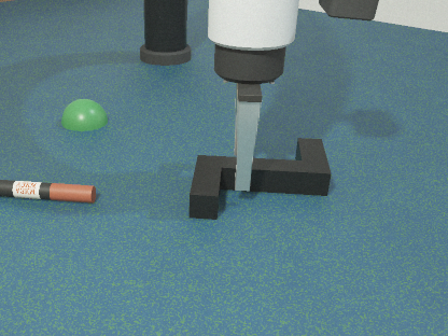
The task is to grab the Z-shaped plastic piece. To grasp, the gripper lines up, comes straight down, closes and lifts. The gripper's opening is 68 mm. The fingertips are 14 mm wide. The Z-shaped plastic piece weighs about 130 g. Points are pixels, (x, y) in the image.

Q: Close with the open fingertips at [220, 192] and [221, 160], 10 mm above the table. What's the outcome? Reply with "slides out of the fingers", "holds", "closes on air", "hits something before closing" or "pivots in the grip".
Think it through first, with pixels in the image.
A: Way in: a finger hits the Z-shaped plastic piece at [214, 179].
Answer: hits something before closing
